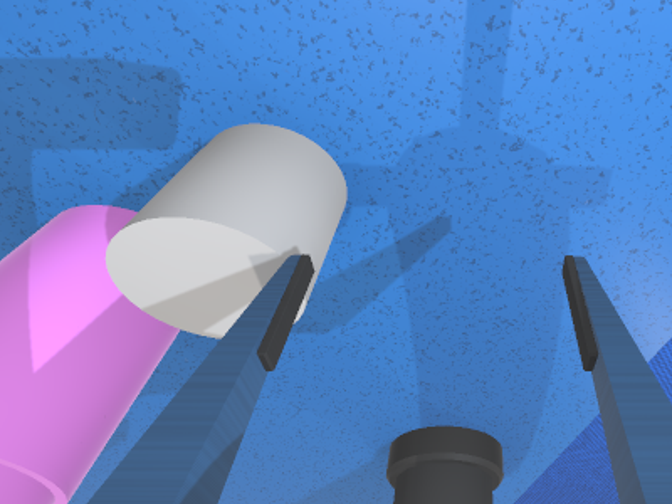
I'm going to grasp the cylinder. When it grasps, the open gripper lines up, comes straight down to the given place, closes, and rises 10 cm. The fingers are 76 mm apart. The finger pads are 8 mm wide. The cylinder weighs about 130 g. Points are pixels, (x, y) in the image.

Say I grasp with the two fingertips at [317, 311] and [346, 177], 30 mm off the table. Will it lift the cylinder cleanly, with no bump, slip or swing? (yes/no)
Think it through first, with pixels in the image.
Way in: clear.
The fingers overlap it by 22 mm from their tips.
They only catch its edge, so the first finger pushes it aside.
Answer: no
